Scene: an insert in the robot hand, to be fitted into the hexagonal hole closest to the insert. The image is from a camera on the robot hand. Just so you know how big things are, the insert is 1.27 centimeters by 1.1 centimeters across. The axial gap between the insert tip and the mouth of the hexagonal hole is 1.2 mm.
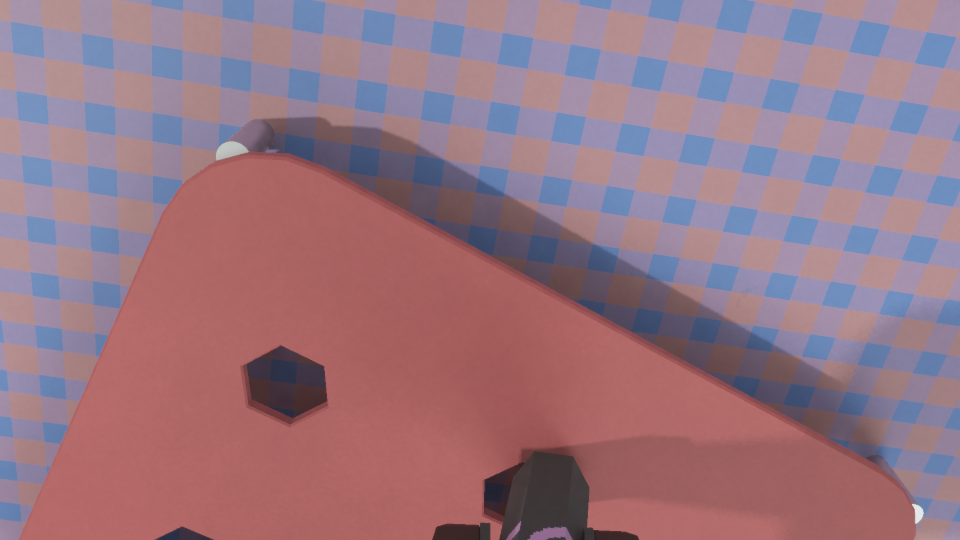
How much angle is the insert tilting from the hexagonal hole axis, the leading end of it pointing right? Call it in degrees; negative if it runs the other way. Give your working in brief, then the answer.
Leading end at (551, 482)
10 mm back along its center line: (545, 519)
If it were straight, that would be at (556, 525)
The difference has a component of 9.9 px left
At about 6.5 px/mm, that's 9.9 / 6.5 = 1.5 mm
Its tail end leans asin(1.5 / 10) = 9° that way, so its leading end points right
Answer: 9
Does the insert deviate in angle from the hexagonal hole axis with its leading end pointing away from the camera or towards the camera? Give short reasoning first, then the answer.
If it were straight, the insert would be seen about 40° from end-on
It's seen about 34° from end-on
Its tail end leans 40 - 34 = 6° towards the camera, so its leading end points away from the camera
Answer: away
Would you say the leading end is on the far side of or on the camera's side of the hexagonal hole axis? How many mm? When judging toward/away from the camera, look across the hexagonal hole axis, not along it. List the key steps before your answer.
Leading end at (551, 482), hexagonal hole at (521, 498)
Gap along the axis ≈ 1.2 mm
Pushed straight in, it lands at (550, 477)
Its miss has a component of 18.6 px towards the camera
Scale that way ≈ 4.72 px/mm
Offset = 18.6 / 4.72 = 3.9 mm
Answer: camera's side, 3.9 mm
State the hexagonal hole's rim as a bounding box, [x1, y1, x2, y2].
[484, 465, 560, 530]
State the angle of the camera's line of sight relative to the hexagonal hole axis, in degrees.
41 deg
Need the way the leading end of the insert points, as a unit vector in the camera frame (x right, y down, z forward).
[0.17, -0.31, 0.94]
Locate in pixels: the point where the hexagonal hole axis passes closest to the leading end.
(522, 503)
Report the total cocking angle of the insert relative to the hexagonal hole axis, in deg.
11 deg
